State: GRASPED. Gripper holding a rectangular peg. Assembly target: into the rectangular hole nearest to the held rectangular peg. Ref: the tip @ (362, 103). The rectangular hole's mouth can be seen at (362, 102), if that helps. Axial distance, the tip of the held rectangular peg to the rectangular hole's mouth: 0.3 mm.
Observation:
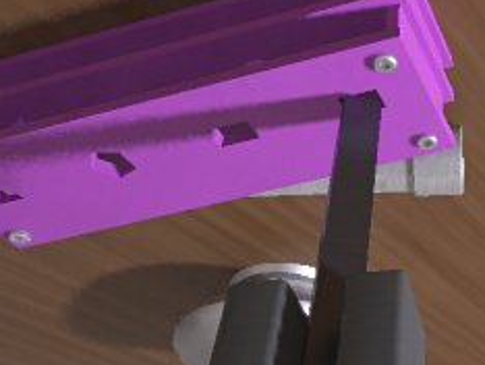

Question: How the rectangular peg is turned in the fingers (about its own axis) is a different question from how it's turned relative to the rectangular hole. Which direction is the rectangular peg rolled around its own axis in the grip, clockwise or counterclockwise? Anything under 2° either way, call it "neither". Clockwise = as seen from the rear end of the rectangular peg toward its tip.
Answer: Clockwise
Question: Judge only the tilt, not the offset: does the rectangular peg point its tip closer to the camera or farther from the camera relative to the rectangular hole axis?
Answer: Farther
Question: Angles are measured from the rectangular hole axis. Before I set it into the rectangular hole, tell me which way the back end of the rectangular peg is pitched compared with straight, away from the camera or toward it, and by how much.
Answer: Toward the camera by 2.3°
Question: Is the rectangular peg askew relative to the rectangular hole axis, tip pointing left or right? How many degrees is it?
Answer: 0.7° right
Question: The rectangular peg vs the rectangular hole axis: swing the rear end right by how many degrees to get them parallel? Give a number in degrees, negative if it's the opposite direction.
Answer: +0.7
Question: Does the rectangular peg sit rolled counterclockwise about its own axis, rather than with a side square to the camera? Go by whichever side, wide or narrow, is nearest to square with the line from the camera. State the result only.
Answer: No
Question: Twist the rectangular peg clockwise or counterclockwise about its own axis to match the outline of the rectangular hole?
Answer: Counterclockwise
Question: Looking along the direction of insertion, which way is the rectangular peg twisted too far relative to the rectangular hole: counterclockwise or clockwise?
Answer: clockwise
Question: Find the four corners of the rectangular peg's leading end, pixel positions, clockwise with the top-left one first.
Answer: (348, 94), (379, 101), (375, 112), (344, 105)
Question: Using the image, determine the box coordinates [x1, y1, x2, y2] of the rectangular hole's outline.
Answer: [337, 88, 386, 116]
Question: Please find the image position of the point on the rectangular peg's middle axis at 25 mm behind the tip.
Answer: (351, 186)
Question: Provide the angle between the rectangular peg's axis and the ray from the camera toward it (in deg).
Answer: 43.1
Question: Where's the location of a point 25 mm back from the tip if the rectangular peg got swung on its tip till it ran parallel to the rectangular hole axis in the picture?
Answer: (352, 189)
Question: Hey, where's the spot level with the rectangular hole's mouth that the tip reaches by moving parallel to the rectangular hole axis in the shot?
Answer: (362, 102)
